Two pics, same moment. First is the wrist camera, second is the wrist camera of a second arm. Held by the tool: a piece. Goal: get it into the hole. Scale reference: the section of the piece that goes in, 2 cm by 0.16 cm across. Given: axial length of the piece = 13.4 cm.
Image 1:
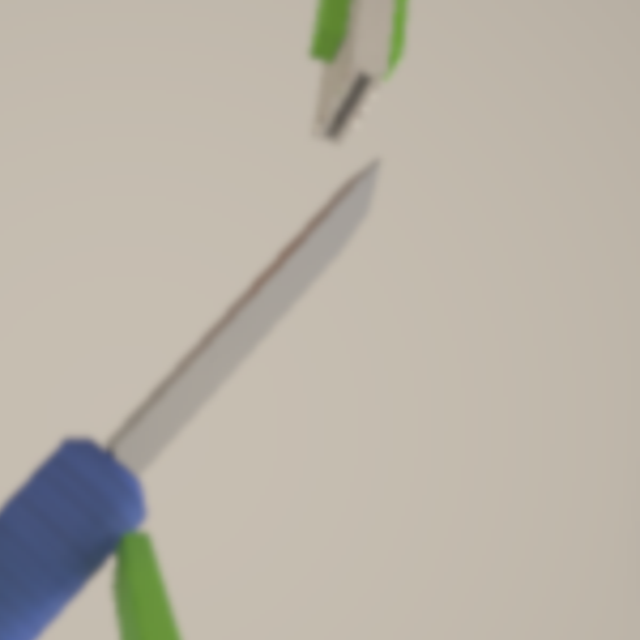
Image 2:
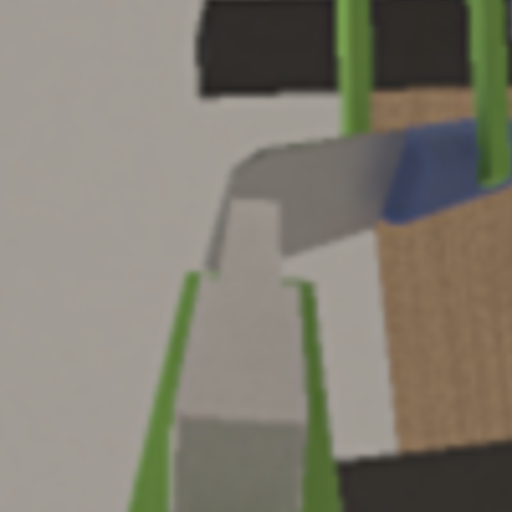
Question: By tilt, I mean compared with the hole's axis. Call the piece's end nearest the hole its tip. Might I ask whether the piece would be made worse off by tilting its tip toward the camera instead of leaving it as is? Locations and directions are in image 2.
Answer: Yes
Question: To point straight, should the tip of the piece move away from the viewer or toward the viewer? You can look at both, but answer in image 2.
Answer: away
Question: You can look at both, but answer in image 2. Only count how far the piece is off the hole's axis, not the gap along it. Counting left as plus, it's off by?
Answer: 5.3 mm
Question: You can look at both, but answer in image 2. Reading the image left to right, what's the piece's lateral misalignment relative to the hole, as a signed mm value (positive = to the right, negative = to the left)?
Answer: -5.3 mm
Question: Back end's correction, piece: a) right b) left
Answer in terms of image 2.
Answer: b
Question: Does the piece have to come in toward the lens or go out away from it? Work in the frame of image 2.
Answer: out
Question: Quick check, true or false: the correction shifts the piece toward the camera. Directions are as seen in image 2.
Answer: False
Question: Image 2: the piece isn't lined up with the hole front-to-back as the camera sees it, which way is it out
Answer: forward, toward the camera
